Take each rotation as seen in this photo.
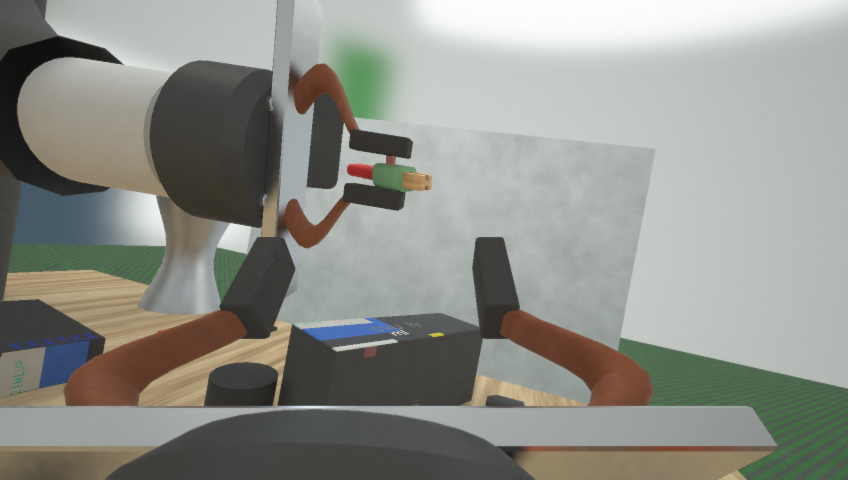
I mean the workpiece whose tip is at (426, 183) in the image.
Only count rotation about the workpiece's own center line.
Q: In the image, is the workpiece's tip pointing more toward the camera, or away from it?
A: toward
